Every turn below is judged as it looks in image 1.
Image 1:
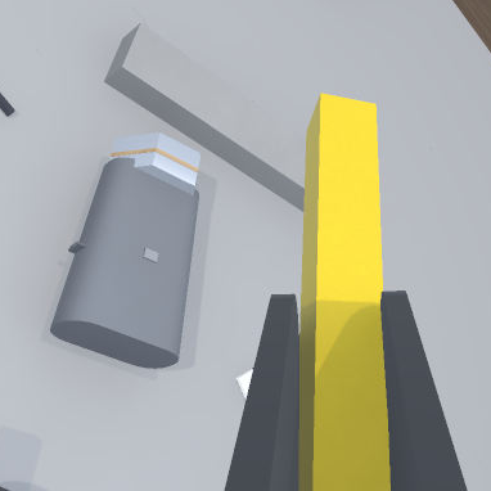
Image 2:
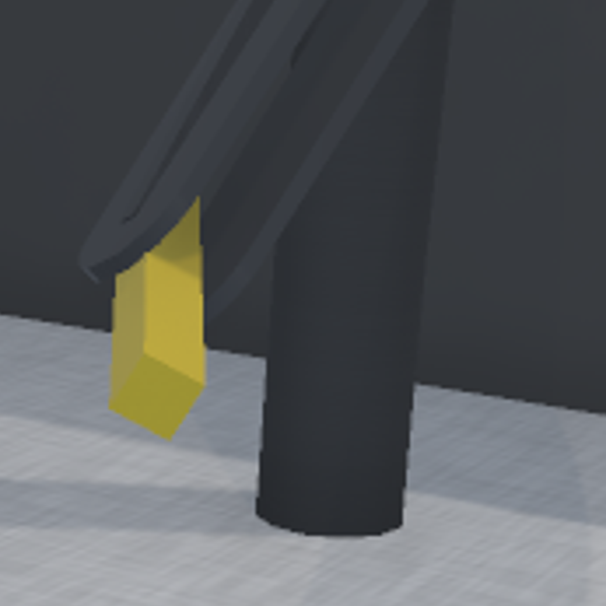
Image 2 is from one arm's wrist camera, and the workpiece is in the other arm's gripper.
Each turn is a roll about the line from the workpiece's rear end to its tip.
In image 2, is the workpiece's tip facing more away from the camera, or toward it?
Toward

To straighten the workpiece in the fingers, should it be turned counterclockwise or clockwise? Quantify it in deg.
Counterclockwise, 17°
